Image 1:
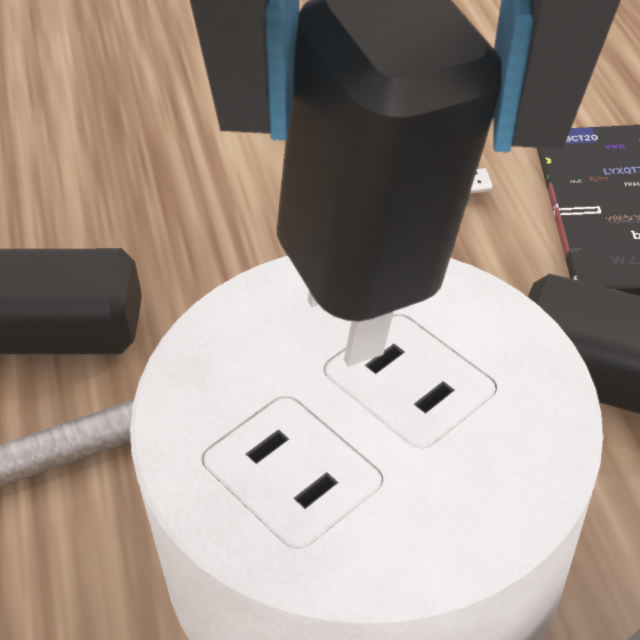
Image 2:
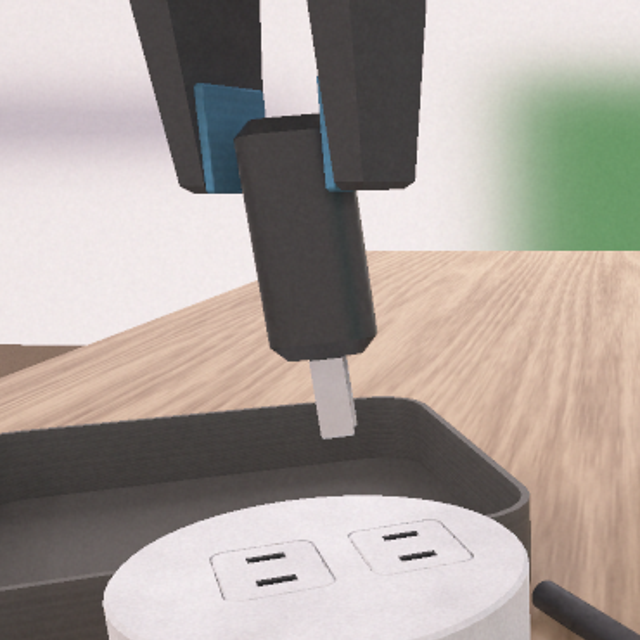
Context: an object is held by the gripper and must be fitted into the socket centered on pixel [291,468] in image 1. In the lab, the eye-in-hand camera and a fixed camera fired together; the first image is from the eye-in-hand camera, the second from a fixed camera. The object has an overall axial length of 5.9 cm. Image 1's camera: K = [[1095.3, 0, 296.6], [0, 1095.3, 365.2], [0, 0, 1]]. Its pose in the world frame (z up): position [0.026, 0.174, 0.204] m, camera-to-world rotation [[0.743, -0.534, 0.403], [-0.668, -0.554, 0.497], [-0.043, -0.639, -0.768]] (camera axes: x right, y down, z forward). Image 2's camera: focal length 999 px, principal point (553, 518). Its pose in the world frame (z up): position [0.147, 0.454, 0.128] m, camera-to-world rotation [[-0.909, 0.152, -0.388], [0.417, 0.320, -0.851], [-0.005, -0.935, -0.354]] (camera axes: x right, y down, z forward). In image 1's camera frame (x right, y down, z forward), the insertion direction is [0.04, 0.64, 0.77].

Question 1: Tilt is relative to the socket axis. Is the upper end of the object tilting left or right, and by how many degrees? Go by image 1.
Right, 7.2 degrees
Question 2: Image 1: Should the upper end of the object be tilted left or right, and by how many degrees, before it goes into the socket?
Left, 7.2 degrees
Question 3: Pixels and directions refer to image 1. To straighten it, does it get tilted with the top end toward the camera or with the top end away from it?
Top away
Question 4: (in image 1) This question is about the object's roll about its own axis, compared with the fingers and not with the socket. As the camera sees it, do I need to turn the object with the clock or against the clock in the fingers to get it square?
with
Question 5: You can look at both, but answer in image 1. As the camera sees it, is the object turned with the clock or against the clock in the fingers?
against
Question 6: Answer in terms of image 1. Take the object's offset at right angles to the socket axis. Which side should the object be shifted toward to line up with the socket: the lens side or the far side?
the lens side
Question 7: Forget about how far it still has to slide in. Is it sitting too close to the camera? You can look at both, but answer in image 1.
No
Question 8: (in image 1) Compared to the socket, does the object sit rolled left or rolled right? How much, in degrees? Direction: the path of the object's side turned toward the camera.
Left, 15.7°
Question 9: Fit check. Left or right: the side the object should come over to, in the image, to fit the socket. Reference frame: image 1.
Left
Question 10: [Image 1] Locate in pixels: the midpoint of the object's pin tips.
(344, 328)
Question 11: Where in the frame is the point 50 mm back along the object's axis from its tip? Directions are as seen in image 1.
(393, 81)
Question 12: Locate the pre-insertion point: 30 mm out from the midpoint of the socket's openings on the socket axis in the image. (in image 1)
(282, 356)
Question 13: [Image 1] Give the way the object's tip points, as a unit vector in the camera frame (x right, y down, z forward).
[-0.09, 0.58, 0.81]
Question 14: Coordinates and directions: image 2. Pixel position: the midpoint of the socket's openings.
(409, 545)
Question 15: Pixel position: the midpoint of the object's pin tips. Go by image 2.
(340, 432)
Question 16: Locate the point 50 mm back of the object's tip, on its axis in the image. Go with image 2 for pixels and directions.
(298, 172)
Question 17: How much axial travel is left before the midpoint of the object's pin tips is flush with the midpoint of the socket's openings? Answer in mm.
26.8 mm
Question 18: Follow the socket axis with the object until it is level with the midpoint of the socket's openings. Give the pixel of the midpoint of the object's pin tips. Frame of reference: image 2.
(350, 554)
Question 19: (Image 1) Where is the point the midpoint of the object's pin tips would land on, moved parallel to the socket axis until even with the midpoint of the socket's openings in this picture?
(345, 428)
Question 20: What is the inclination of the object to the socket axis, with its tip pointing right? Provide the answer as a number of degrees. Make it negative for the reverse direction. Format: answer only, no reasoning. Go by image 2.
4.4
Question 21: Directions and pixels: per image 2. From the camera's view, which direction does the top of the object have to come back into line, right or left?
Right
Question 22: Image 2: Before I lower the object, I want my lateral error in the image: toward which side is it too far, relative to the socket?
The left.
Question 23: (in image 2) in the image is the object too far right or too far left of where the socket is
too far left
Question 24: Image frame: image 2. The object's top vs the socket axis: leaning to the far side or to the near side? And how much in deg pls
Far side, 7.2°
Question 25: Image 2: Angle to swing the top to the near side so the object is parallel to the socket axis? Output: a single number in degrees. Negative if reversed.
7.2
